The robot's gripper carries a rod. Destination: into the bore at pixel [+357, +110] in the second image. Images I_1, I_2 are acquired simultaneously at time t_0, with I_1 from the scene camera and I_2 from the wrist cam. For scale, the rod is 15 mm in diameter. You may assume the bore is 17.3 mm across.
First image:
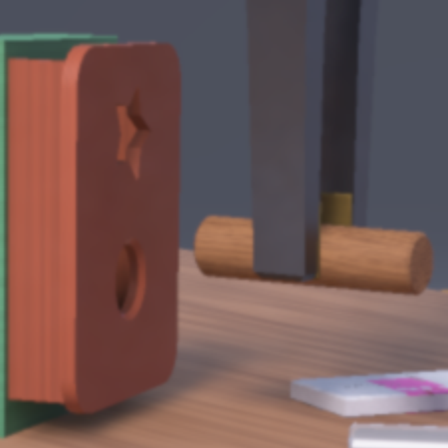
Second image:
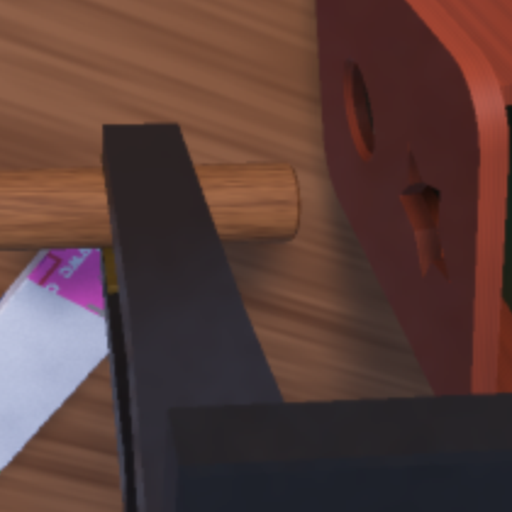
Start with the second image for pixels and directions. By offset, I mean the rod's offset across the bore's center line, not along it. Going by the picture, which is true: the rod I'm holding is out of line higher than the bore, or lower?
lower
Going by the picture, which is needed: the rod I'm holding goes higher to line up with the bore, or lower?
higher
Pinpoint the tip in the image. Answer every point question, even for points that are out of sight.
(291, 201)
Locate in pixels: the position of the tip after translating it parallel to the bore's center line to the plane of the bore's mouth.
(372, 187)
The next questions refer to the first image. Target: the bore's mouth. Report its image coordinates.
(130, 279)
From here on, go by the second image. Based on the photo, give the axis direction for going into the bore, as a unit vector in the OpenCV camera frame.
[0.98, -0.18, -0.02]
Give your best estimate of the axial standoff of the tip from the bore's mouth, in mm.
15.3
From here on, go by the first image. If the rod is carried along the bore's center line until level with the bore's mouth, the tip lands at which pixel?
(149, 242)
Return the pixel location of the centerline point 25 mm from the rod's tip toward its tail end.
(296, 253)
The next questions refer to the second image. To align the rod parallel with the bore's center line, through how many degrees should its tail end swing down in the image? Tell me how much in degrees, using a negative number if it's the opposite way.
+8
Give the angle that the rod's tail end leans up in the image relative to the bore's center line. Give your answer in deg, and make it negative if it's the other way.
+8
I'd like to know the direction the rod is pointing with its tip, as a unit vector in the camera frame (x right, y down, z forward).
[1.00, -0.03, 0.07]
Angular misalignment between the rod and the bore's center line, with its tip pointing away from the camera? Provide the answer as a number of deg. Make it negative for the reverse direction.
+6
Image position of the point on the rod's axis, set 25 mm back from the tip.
(158, 205)
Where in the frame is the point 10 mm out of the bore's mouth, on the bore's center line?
(305, 119)
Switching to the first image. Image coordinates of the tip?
(207, 246)
